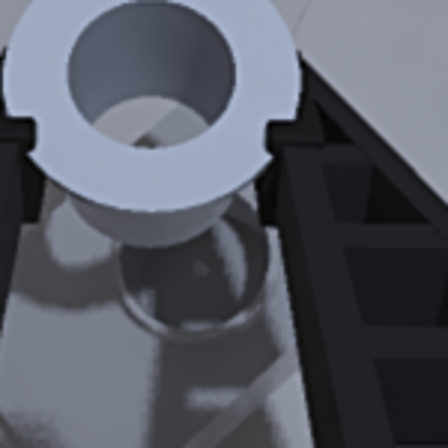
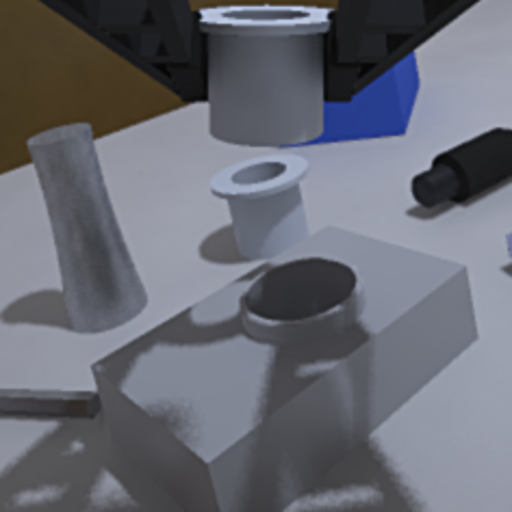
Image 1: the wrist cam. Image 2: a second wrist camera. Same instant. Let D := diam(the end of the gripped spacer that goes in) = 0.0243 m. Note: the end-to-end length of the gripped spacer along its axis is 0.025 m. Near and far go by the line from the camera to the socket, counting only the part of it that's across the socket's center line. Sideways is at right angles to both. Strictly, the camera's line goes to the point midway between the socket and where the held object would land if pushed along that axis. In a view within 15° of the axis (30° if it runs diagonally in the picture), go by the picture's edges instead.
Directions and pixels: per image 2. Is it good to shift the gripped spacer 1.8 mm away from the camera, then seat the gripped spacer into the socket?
No. That move goes the wrong way. Tilt the gripped spacer's rear end 12° left, pivoting on its leading end. Shift the gripped spacer 1.8 mm toward the camera. Then slide it straight in.
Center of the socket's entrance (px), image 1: [194, 253]
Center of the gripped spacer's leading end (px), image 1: [150, 159]
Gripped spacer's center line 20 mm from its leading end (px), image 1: [151, 91]
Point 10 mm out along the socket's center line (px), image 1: [184, 235]
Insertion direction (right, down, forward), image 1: [0.20, 0.44, 0.88]
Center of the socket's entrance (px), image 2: [300, 287]
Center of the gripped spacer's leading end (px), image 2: [266, 129]
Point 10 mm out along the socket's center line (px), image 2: [291, 247]
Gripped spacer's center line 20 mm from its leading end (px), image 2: [265, 37]
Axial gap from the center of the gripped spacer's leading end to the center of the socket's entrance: 37.0 mm
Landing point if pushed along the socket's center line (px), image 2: [300, 283]
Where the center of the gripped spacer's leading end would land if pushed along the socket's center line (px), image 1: [193, 243]

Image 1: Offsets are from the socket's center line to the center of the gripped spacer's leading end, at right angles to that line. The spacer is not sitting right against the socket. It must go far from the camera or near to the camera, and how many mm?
Near to the camera, by 1.6 mm.
